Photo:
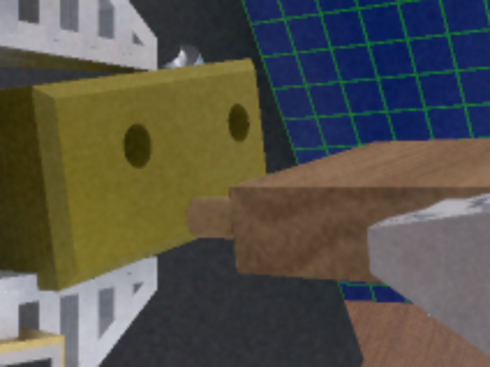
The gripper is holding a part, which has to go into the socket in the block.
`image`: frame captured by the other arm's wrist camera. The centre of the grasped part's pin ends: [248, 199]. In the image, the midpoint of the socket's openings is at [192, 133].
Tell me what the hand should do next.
Shift the part 9.8 mm up in the image and 1.7 mm toward the camera. Then slide it straight in.
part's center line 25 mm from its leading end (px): [414, 201]
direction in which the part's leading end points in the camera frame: [-0.77, 0.01, 0.64]
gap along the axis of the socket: 8.3 mm
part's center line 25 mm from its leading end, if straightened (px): [417, 197]
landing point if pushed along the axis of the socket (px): [201, 199]
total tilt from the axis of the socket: 2.2 deg
